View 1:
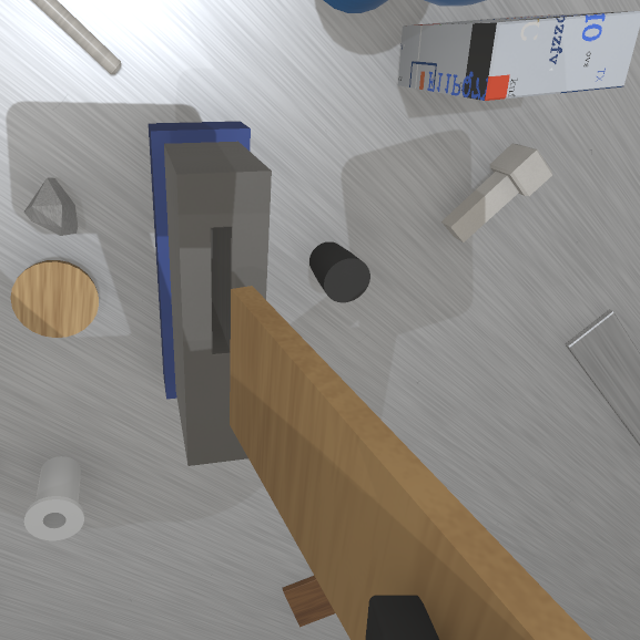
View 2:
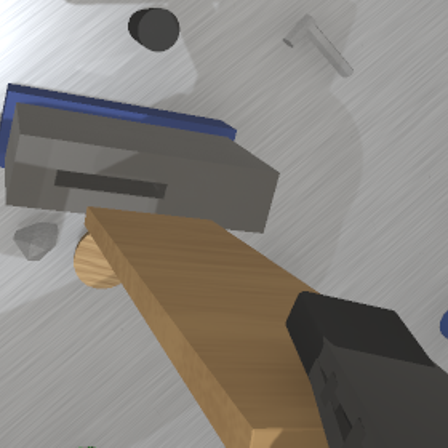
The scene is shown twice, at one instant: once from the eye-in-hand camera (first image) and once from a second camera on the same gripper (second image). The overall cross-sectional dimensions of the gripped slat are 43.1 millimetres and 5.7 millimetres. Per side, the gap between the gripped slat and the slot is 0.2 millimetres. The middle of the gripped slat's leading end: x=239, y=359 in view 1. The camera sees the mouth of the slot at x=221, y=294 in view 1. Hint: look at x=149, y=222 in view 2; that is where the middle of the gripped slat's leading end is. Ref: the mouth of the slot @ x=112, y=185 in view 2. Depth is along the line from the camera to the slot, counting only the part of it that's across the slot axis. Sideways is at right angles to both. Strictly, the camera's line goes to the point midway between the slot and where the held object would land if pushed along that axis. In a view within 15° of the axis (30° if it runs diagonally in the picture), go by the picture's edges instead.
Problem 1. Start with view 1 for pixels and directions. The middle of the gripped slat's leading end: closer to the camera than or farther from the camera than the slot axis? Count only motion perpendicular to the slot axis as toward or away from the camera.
farther
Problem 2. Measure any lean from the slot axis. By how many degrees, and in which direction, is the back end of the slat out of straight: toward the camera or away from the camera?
3°, away from the camera
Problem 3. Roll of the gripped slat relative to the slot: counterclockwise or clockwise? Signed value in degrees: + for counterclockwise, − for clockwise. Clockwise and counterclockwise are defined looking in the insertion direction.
0
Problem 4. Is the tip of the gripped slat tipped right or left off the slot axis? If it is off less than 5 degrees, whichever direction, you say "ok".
left
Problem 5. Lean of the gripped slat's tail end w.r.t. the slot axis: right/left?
right
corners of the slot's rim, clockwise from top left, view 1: x=211, y=228, x=231, y=227, x=230, y=353, x=212, y=354
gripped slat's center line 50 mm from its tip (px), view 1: x=335, y=495
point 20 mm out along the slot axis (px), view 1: x=233, y=325
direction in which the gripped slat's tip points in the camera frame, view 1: [-0.34, -0.44, 0.83]
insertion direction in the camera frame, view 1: [-0.17, -0.45, 0.88]
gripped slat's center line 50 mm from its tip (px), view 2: x=226, y=293
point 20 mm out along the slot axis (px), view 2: x=125, y=209
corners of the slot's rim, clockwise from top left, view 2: x=57, y=170, x=167, y=184, x=163, y=199, x=54, y=185
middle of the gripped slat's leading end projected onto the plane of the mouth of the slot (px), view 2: x=127, y=186
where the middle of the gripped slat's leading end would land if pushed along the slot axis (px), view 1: x=222, y=311
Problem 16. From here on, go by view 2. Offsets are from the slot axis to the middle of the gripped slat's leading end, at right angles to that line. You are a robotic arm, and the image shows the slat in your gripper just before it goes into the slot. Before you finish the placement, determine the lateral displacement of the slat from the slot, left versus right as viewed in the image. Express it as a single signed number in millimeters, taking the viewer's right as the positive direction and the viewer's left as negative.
+5 mm
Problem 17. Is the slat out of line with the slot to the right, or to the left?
right
